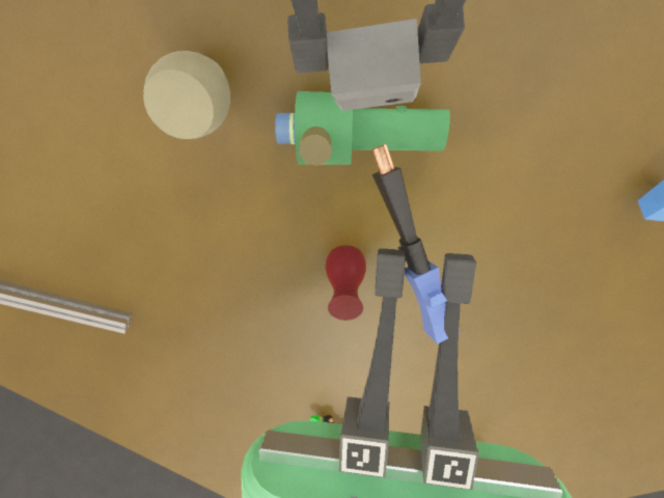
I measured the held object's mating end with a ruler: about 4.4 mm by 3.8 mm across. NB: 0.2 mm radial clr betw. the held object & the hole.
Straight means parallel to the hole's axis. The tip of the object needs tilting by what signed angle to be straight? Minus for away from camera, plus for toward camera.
-14°
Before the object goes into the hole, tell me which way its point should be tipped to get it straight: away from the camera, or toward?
Away
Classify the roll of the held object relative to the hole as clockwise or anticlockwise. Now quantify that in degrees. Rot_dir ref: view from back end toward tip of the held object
Unclear from this view: probably between 39 degrees clockwise and 7 degrees clockwise. I'd look again from closer, or from another side.
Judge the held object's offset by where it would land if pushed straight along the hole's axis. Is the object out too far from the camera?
Yes
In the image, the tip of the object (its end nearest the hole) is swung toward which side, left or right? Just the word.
left
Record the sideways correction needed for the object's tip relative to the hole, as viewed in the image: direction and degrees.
Right, 14°
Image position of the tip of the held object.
[377, 147]
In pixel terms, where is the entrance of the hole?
[392, 100]
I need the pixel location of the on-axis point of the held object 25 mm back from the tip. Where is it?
[404, 224]
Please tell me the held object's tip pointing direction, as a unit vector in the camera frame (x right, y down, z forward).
[-0.37, -0.87, -0.32]
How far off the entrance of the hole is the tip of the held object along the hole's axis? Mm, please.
11.1 mm
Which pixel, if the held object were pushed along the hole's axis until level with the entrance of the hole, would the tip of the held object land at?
[374, 108]
